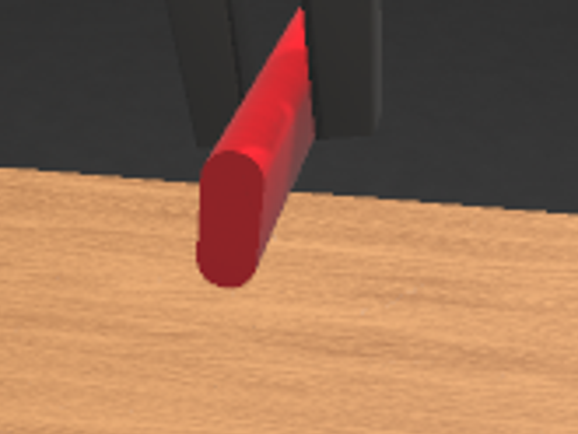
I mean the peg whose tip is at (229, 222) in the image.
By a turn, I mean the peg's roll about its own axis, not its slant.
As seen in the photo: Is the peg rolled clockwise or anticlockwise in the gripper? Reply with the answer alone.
Clockwise

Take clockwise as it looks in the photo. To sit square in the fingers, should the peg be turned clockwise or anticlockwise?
Anticlockwise
